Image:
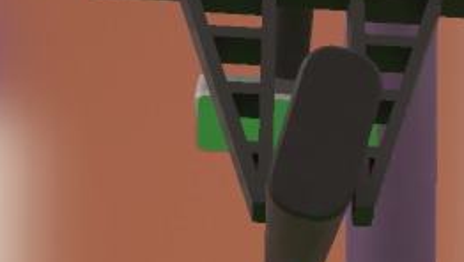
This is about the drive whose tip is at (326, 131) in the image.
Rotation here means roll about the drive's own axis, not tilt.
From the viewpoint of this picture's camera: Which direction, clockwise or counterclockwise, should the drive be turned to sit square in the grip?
Counterclockwise
